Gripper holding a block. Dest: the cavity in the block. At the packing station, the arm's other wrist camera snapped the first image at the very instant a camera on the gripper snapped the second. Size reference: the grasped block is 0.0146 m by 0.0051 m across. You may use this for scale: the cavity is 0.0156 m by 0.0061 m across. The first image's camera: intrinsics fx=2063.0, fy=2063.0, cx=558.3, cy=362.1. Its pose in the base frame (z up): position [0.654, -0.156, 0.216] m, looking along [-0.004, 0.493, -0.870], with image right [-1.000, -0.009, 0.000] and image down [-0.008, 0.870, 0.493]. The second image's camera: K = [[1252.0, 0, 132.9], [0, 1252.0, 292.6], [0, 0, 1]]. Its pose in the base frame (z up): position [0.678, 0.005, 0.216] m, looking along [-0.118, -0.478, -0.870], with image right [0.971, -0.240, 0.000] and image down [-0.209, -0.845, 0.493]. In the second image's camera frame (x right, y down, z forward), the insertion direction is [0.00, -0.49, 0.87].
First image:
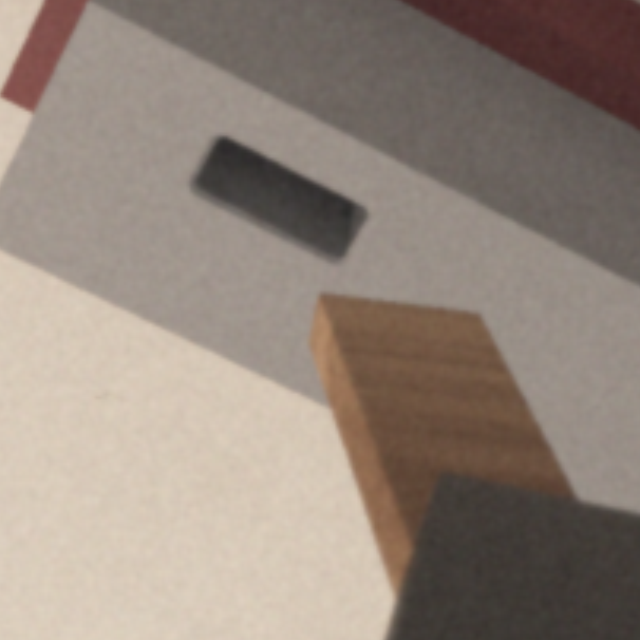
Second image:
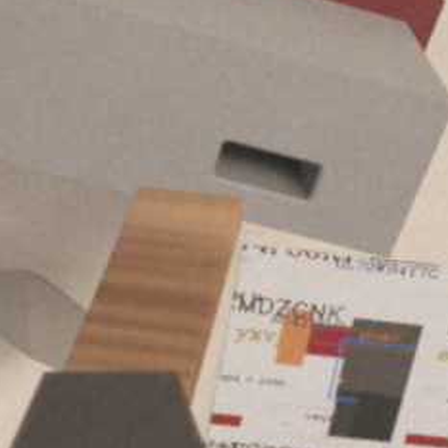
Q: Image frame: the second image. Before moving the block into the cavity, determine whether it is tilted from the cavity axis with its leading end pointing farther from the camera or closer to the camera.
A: closer

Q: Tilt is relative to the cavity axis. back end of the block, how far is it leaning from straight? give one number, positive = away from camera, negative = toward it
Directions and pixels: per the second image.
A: +5°

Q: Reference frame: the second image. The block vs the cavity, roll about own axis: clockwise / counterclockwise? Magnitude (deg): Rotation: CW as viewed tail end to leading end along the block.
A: counterclockwise, 16 degrees

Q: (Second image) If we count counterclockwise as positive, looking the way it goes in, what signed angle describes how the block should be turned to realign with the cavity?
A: -16°

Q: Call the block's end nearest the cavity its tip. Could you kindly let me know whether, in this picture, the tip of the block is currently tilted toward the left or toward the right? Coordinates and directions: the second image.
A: The tip is tilted toward the right.

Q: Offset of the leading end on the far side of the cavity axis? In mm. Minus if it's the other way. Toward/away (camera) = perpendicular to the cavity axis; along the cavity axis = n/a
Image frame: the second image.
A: -4.1

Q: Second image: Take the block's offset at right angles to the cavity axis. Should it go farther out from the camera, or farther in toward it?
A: Farther out from the camera, 4.1 mm.

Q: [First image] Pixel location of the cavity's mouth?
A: (281, 200)

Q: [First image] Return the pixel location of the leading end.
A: (394, 327)

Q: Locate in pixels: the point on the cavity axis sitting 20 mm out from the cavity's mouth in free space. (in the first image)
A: (253, 301)

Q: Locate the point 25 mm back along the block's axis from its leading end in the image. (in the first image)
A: (451, 458)

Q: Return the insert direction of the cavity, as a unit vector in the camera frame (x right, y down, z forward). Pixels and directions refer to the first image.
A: [0.00, -0.49, 0.87]

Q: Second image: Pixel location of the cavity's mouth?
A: (266, 172)

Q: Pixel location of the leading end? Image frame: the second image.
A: (190, 204)

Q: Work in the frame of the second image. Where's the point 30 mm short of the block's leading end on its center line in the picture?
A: (145, 337)

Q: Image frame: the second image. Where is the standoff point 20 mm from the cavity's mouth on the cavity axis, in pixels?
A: (280, 231)

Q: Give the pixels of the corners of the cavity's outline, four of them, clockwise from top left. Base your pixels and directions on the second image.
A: (223, 141), (322, 167), (308, 202), (211, 177)

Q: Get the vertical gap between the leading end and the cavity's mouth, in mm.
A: 15.5 mm

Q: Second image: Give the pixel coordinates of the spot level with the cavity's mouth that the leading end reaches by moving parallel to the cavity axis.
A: (186, 160)

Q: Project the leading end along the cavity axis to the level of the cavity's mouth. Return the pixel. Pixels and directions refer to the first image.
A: (405, 247)

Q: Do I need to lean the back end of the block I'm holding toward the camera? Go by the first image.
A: No.

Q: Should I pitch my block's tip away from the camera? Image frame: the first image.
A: No.
